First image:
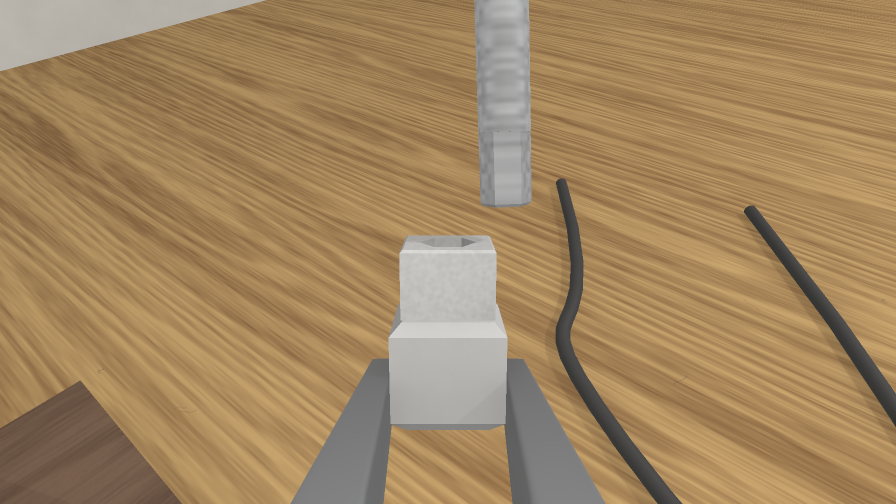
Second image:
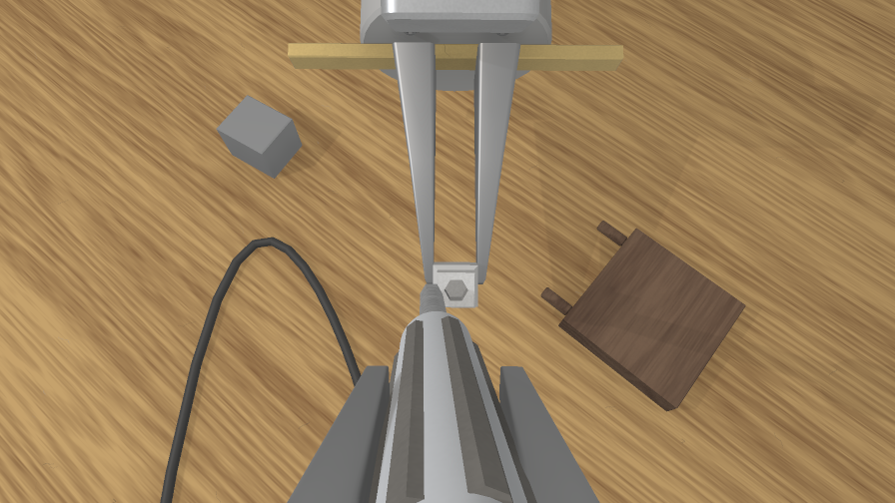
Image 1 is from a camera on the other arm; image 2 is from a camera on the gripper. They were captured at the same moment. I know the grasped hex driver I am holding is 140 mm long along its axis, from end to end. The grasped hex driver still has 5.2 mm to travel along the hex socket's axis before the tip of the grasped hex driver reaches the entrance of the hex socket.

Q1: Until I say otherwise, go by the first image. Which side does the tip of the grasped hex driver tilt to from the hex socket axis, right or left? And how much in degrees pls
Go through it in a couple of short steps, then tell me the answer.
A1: Tip at (506, 205)
20 mm back along its center line: (502, 55)
If it were straight, that would be at (509, 55)
The difference has a component of 6.5 px left
At about 7.55 px/mm, that's 6.5 / 7.55 = 0.9 mm
Its rear end leans asin(0.9 / 20) = 3° that way, so its tip points right
Final answer: right, 3°
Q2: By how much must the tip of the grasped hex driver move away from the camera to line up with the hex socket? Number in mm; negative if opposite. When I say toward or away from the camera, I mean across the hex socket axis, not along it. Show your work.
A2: Tip at (506, 205), hex socket at (447, 242)
Gap along the axis ≈ 5.2 mm
Pushed straight in, it lands at (505, 241)
Its miss has a component of 0.9 px away from the camera
Scale that way ≈ 1.32 px/mm
Offset = 0.9 / 1.32 = 0.7 mm
Final answer: -0.7
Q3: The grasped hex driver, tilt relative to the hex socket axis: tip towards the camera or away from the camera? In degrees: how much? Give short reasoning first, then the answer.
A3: Tip at (506, 205)
20 mm back along its center line: (502, 55)
If it were straight, that would be at (509, 55)
The difference has a component of 0.7 px away from the camera
At about 1.12 px/mm, that's 0.7 / 1.12 = 0.6 mm
Its rear end leans asin(0.6 / 20) = 2° that way, so its tip points towards the camera
Final answer: towards, 2°
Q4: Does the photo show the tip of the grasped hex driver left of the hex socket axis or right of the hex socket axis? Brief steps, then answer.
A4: Tip at (506, 205), hex socket at (447, 242)
Gap along the axis ≈ 5.2 mm
Pushed straight in, it lands at (505, 241)
Its miss has a component of 57.4 px right
Scale that way ≈ 7.08 px/mm
Offset = 57.4 / 7.08 = 8.1 mm
Final answer: right
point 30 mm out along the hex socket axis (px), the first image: (447, 15)
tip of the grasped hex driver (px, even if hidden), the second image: (431, 293)
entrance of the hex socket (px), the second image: (456, 290)
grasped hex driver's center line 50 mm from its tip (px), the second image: (434, 329)
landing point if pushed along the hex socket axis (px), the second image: (431, 290)
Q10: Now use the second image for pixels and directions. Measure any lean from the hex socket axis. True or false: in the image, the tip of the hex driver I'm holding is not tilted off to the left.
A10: False
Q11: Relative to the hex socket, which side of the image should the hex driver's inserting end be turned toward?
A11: Right
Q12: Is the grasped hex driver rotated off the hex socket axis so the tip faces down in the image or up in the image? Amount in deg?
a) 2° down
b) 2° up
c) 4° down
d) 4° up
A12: b
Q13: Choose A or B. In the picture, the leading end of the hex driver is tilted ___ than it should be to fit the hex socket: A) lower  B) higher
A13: B
